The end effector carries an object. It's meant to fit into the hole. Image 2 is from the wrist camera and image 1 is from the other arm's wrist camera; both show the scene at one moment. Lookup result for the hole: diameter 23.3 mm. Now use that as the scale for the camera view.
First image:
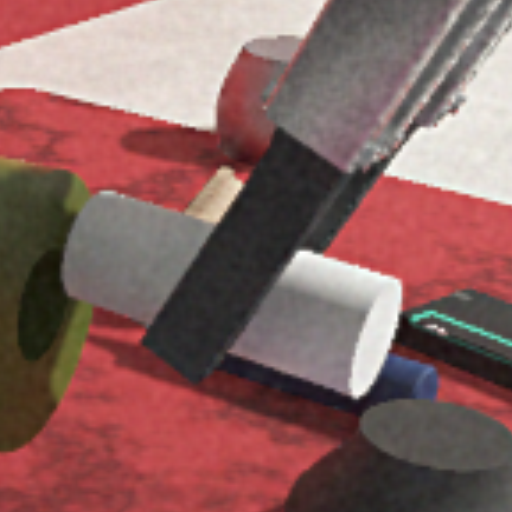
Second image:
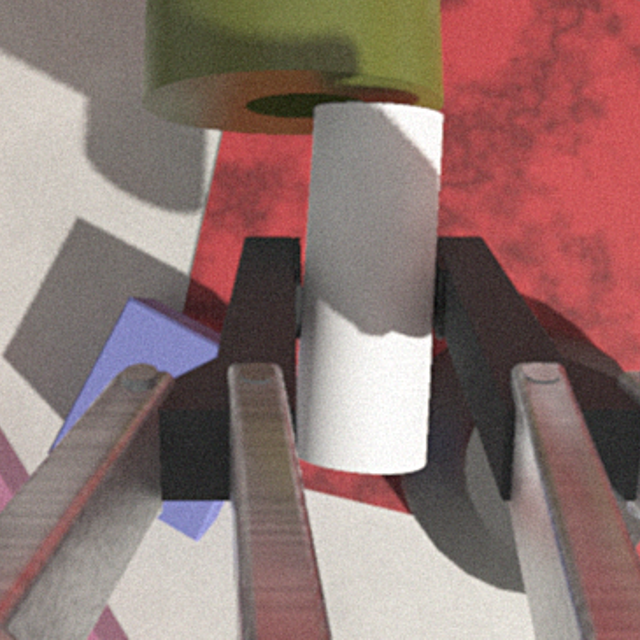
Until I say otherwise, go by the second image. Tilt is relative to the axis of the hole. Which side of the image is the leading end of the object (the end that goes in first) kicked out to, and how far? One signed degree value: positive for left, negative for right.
-4°
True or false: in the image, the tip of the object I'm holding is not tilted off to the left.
True
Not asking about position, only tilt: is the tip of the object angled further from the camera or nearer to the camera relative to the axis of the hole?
Nearer
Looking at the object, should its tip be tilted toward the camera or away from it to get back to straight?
away
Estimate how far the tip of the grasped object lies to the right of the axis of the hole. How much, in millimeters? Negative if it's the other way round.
+13.5
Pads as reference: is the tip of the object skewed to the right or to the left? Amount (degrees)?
4 deg right
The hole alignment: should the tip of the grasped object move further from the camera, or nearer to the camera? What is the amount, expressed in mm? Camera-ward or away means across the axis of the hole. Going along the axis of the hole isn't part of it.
9.8 mm further
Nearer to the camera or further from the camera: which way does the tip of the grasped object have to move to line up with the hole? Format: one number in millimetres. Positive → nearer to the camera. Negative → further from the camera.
-9.8
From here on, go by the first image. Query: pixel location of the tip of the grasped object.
(91, 244)
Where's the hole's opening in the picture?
(43, 304)
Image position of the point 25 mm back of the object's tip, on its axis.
(203, 281)
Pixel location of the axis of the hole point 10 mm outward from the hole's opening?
(89, 315)
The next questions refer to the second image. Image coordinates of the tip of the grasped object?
(378, 112)
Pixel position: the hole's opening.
(305, 106)
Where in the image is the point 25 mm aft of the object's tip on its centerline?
(370, 252)
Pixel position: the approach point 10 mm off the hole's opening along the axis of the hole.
(306, 157)
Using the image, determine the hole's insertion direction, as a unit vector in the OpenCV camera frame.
[0.00, -0.98, 0.21]
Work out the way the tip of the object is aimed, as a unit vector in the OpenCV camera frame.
[0.07, -0.99, 0.12]
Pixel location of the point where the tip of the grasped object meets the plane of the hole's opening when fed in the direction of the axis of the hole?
(377, 93)
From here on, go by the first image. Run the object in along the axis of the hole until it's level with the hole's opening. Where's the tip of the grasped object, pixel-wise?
(76, 240)
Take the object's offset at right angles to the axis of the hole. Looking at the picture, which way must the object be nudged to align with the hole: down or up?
Down
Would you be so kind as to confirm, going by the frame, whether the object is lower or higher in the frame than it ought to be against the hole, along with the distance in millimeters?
Higher, 14.1 mm
